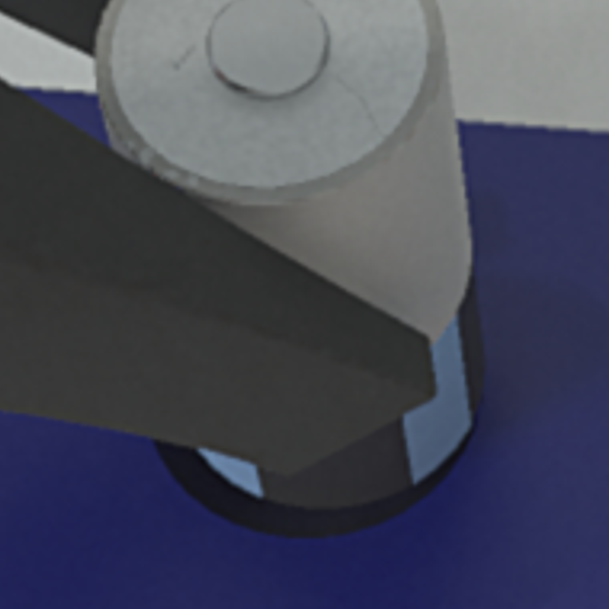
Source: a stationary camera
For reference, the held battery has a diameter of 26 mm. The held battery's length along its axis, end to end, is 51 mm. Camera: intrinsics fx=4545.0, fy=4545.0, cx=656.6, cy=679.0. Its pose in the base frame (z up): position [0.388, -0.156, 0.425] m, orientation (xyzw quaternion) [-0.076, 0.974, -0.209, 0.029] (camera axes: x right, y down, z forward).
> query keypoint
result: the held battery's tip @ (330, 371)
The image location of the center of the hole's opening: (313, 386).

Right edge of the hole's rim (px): (480, 354)
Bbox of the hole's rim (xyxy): [144, 238, 483, 538]
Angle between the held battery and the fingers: 35.3°
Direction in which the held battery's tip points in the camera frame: [0.02, 0.41, 0.91]
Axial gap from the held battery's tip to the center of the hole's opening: 1.6 mm
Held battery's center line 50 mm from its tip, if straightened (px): (269, 49)
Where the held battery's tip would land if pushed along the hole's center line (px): (332, 380)
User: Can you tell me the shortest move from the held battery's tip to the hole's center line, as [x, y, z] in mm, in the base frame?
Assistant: [1.4, 0.8, 0.0]
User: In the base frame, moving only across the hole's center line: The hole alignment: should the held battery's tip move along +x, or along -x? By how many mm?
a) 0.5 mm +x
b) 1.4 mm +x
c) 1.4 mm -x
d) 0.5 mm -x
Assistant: b
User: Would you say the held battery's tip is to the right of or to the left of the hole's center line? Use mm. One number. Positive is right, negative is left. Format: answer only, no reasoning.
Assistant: 1.6
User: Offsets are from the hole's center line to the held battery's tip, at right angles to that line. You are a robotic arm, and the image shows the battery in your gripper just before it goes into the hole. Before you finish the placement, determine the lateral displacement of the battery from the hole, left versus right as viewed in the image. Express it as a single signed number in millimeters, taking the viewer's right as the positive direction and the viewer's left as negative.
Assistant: +1.6 mm
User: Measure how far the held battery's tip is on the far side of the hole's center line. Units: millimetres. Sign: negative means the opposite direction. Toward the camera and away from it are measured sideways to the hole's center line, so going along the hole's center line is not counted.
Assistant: 0.2
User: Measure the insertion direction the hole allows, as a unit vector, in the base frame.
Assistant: [0.00, 0.00, -1.00]
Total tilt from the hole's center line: 0.0°
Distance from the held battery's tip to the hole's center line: 1.6 mm
